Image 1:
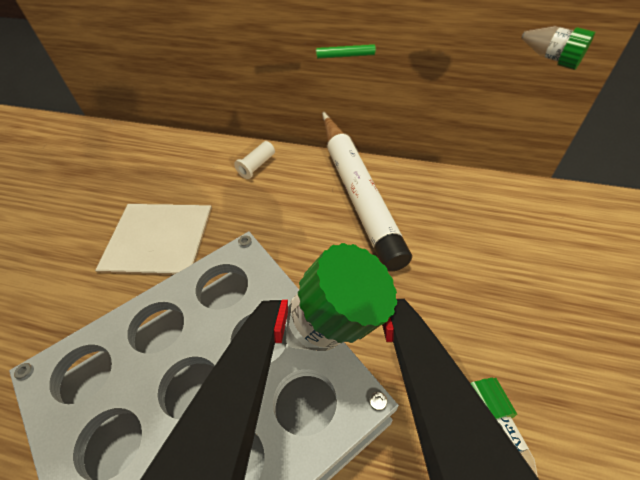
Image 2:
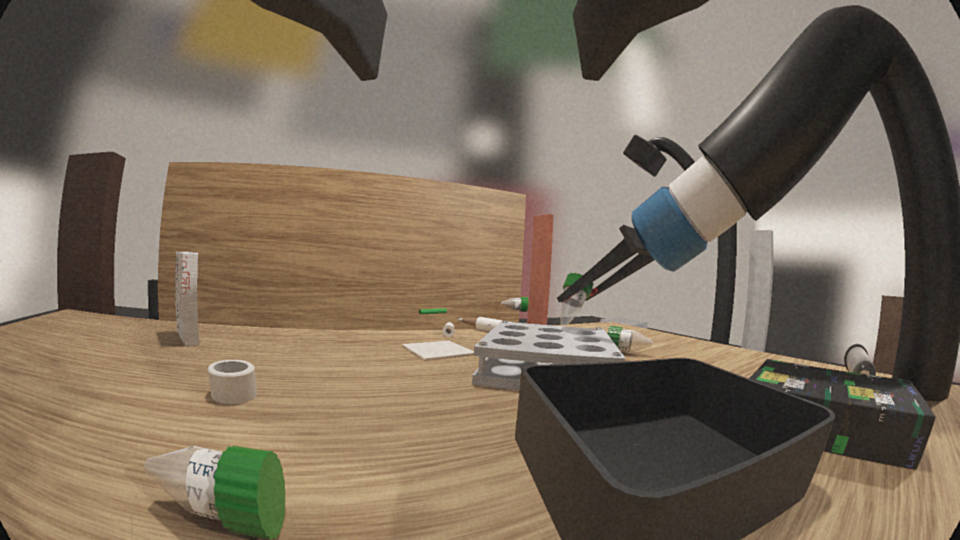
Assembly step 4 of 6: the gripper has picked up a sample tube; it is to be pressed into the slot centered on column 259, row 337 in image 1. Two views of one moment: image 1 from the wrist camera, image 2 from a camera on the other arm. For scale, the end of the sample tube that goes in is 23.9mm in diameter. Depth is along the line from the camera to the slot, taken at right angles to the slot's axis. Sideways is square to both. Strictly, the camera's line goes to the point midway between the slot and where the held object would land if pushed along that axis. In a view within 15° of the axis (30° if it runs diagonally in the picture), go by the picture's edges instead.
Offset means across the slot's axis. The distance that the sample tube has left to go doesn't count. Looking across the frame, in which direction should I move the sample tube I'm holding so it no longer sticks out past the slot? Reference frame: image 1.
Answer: To the left.
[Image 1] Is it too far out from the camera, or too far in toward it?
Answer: Too far in toward the camera, 8.9 mm.
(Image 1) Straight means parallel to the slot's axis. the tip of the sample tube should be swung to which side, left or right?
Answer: right
